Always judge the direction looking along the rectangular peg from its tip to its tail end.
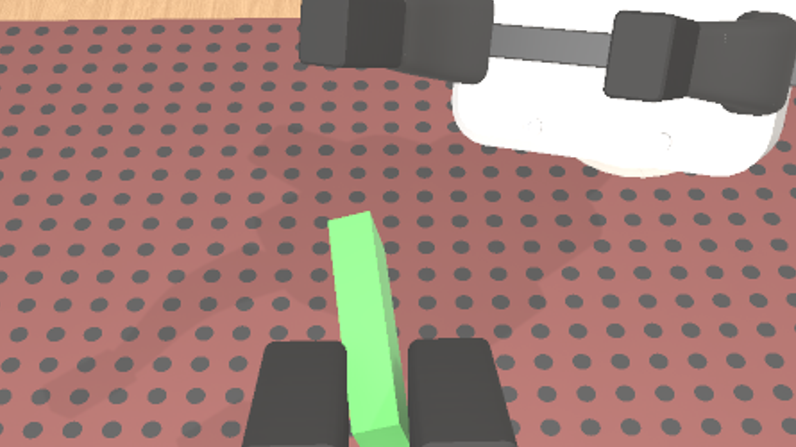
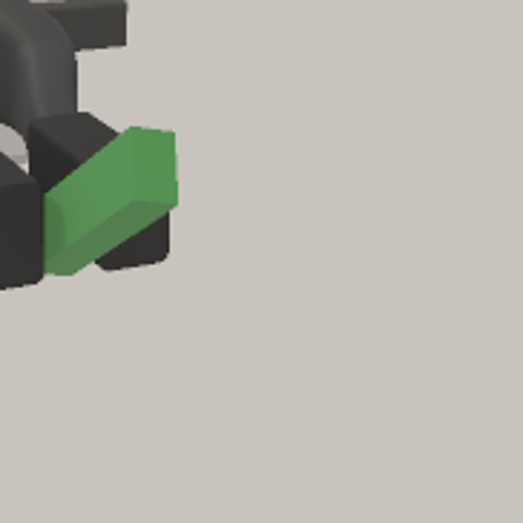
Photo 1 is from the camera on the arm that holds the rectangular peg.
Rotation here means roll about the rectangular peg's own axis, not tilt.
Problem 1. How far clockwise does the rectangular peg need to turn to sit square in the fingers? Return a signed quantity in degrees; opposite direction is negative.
-13
